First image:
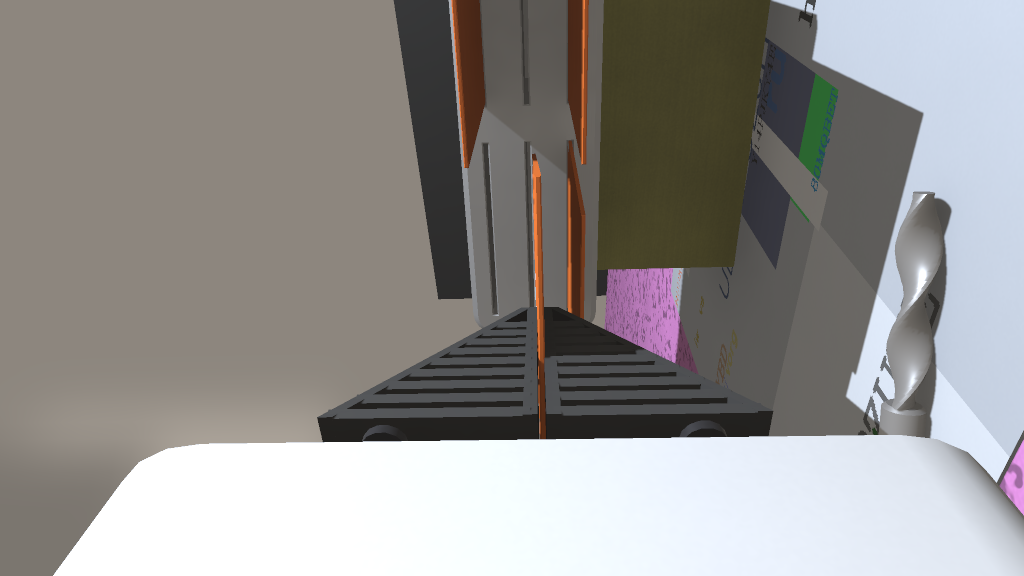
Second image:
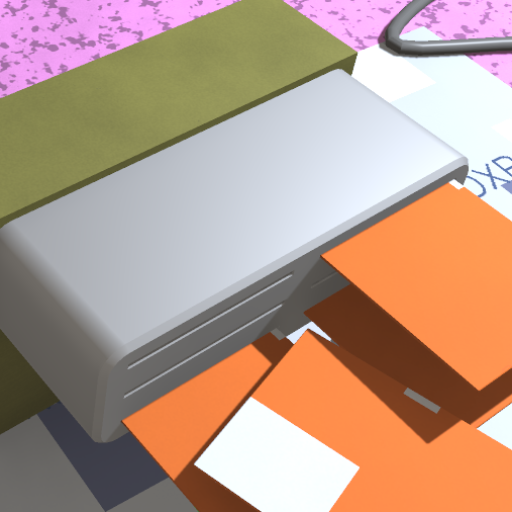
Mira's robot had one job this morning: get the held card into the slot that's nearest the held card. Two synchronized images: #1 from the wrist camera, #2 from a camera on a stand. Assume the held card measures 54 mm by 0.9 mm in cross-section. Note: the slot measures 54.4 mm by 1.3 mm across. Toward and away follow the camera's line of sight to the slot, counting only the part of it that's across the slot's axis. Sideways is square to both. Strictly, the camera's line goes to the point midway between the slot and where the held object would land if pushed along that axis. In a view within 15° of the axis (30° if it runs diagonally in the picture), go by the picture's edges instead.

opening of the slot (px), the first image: (530, 234)
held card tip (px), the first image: (536, 256)
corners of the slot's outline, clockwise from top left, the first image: (525, 146), (530, 145), (534, 311), (530, 311)
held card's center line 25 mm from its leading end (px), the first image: (537, 275)
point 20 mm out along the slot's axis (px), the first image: (530, 265)
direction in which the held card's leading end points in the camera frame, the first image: [0.03, -0.23, 0.97]
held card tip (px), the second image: (253, 393)
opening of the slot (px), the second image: (208, 346)
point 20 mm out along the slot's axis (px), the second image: (262, 400)
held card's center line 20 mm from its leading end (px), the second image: (324, 438)
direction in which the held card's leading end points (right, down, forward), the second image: [-0.77, -0.45, 0.45]
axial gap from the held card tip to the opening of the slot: 16.3 mm
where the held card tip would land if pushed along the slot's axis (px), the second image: (210, 349)
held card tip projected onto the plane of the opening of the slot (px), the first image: (535, 231)
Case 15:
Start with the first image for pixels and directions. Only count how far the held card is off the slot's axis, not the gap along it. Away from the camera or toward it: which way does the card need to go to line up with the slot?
away
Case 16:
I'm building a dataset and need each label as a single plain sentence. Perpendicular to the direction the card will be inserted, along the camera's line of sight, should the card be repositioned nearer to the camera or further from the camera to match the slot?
It should be repositioned further from the camera.
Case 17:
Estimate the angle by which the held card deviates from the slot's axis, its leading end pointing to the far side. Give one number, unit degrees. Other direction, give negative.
15
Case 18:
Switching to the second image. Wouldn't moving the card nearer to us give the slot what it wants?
Yes
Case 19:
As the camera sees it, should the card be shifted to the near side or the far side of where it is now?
the near side
